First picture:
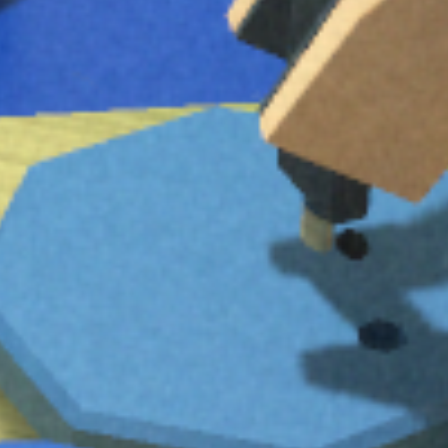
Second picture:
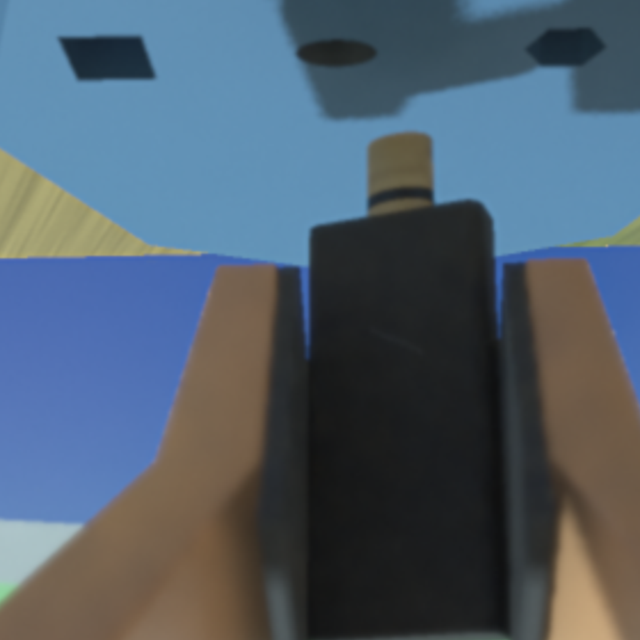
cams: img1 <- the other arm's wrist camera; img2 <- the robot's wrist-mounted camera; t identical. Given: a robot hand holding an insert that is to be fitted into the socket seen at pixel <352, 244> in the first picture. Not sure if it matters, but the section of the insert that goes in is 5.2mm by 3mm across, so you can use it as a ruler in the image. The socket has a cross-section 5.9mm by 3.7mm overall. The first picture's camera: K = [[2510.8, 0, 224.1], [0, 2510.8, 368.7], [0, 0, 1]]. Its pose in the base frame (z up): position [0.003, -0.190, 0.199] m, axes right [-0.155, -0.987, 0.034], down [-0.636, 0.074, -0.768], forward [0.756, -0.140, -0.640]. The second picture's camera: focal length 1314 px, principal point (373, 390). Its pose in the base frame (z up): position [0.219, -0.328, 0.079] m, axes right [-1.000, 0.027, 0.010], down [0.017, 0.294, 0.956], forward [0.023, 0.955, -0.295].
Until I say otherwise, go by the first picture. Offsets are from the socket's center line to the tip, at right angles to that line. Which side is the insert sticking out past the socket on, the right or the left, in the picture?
left
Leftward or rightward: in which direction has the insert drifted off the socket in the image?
Leftward
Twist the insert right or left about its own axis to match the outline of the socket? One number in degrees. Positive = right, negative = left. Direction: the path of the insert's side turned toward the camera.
-18.6
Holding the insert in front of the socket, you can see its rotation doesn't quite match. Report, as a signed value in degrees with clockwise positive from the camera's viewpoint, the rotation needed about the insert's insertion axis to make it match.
+18.6 degrees
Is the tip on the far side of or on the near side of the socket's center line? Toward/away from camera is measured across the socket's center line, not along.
Near side
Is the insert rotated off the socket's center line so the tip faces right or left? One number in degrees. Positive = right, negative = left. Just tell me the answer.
-1.9
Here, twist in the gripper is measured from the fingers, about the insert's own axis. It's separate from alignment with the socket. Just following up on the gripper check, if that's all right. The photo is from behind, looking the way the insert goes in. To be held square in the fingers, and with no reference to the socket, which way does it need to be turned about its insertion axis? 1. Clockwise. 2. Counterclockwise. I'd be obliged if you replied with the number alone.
1
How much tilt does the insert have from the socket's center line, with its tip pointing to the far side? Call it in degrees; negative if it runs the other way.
-0.5
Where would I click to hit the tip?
(315, 239)
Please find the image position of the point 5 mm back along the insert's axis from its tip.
(320, 202)
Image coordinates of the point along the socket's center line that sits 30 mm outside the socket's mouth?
(371, 16)
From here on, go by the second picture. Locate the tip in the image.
(399, 142)
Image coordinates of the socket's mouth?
(336, 53)
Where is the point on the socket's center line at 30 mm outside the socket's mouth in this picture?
(336, 458)
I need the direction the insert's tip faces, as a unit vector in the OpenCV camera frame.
[-0.01, -0.95, 0.33]
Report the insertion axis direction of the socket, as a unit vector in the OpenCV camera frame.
[-0.01, -0.96, 0.29]
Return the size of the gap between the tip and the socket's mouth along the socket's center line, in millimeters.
4.5 mm
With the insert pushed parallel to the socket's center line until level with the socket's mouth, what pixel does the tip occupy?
(398, 89)
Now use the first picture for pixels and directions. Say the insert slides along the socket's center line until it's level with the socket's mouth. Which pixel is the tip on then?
(313, 271)
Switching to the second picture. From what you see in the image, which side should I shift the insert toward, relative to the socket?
The left
